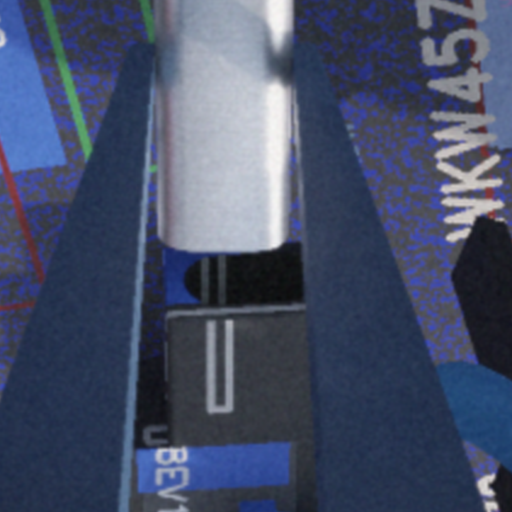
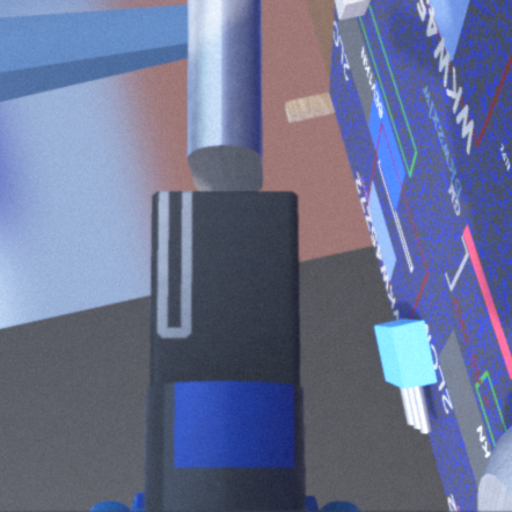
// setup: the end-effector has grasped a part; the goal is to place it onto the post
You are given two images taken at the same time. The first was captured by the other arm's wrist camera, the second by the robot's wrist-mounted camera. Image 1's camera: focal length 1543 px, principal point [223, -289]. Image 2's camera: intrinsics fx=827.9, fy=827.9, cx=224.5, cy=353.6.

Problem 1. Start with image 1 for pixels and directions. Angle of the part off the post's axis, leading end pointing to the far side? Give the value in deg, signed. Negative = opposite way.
0

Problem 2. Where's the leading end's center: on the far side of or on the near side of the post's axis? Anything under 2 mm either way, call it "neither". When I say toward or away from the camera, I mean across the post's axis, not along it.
neither

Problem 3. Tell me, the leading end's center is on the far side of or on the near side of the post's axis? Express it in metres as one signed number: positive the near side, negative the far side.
-0.0001

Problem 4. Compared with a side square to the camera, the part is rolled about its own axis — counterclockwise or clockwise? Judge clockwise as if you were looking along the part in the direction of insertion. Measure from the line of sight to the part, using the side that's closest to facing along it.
Clockwise

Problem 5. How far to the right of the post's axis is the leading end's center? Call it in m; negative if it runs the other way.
0.0036

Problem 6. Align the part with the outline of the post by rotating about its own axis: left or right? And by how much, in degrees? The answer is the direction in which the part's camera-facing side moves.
4 degrees left

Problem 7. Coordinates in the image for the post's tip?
[223, 229]

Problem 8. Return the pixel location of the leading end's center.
[253, 278]

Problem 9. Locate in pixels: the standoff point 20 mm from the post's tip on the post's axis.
[223, 366]

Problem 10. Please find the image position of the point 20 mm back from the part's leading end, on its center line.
[252, 411]

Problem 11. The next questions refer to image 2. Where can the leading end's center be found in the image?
[225, 225]

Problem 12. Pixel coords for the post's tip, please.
[226, 173]

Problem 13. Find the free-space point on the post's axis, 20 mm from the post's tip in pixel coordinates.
[226, 354]

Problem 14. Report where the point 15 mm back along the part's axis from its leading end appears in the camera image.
[225, 368]

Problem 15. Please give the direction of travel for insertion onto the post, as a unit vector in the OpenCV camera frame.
[0.00, -0.99, 0.15]

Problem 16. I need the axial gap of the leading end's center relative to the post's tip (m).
0.0070

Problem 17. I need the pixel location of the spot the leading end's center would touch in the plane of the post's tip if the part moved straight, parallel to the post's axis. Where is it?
[225, 160]

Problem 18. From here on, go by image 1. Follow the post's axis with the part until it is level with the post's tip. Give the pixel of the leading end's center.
[253, 229]
